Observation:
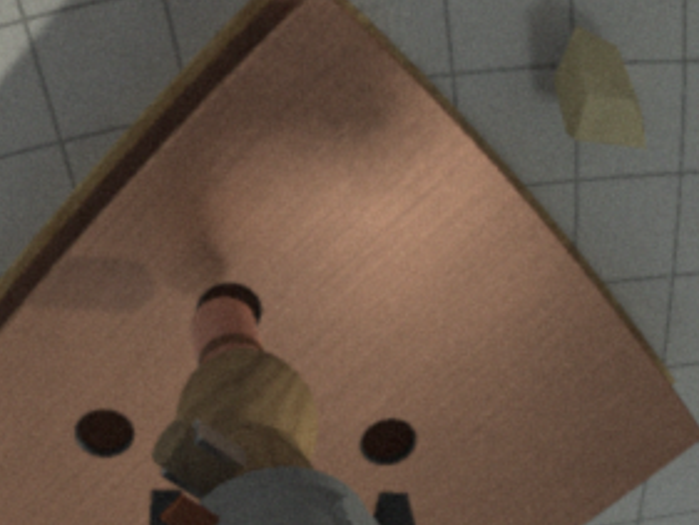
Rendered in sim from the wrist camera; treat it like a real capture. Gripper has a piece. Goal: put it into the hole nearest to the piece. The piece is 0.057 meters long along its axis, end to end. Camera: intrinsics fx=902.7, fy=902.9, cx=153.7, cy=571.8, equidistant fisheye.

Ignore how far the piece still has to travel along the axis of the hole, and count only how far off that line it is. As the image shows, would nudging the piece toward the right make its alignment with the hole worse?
No

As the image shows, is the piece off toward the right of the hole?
No

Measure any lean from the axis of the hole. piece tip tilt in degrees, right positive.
-3.3

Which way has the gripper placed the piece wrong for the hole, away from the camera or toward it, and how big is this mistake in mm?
Toward the camera, 3.8 mm.

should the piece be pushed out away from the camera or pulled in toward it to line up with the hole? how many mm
pushed out away from the camera, 3.8 mm

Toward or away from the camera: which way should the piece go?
Away from the camera
